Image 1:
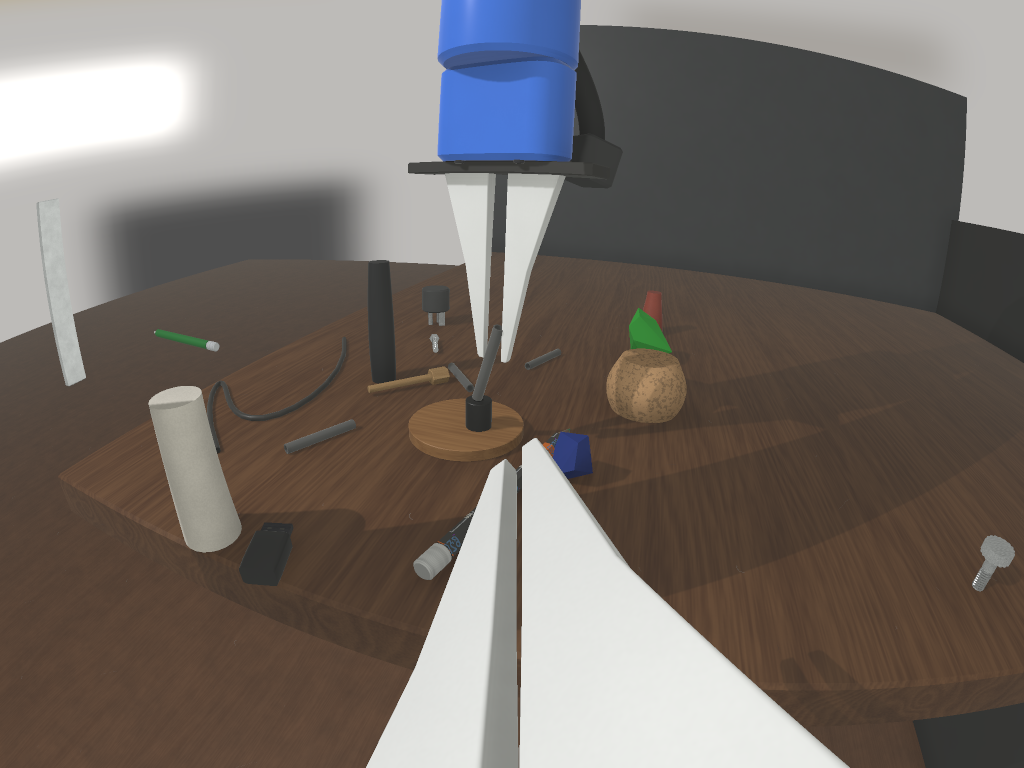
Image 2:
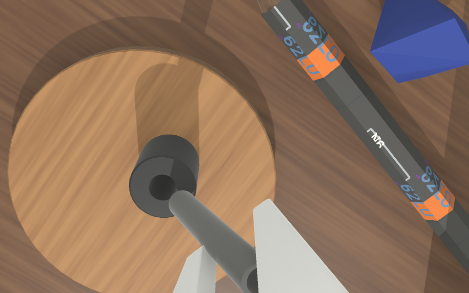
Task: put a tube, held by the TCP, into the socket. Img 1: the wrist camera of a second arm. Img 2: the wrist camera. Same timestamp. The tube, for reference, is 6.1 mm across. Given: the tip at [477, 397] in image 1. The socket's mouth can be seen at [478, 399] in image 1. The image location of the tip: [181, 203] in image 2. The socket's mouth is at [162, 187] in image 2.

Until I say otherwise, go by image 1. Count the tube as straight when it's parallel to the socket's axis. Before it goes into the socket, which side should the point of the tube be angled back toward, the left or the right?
It should be angled back toward the right.
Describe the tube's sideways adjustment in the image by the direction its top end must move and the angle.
Left, 13.2°
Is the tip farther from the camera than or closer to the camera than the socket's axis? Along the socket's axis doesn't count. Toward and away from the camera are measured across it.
Closer
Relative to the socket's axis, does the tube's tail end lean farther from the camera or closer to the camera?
Closer
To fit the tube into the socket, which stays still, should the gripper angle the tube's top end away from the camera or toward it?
Angle the top end 15.2 degrees away from the camera.
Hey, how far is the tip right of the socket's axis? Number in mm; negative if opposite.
-1
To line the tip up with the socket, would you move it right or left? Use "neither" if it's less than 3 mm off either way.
neither
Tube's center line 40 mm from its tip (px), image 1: [494, 341]
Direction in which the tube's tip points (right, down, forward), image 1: [-0.28, 0.77, 0.57]
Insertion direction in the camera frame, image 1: [-0.04, 0.93, 0.38]
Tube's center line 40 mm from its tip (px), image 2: [241, 261]
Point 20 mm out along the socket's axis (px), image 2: [152, 224]
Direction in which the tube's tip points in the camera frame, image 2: [-0.33, -0.15, 0.93]
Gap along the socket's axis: 4 mm
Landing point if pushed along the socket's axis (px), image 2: [182, 197]
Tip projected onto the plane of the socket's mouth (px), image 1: [477, 403]
